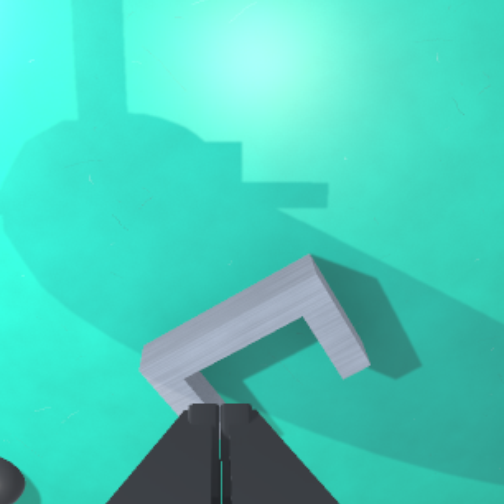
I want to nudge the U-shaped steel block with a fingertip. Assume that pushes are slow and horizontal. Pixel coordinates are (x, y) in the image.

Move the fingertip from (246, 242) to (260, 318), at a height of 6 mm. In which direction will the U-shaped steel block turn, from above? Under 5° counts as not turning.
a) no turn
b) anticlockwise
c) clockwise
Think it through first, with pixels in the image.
In the image, it goes mostly down.
The center of mass is at (246, 344). Projected to the push's height, it's at (246, 338).
The push's line passes right of the center of mass.
Pushing down, right of the center of mass, turns it clockwise.
Answer: c
